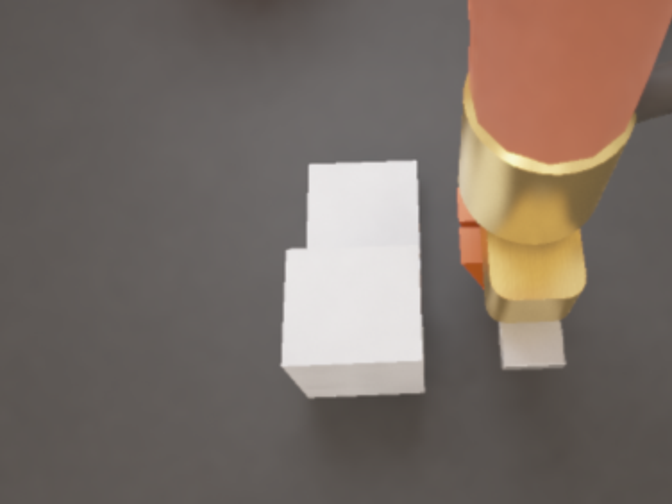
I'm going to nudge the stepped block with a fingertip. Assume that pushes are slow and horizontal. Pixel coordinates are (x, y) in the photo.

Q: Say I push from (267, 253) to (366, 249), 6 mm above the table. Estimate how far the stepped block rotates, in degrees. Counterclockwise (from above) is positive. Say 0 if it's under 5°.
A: -34
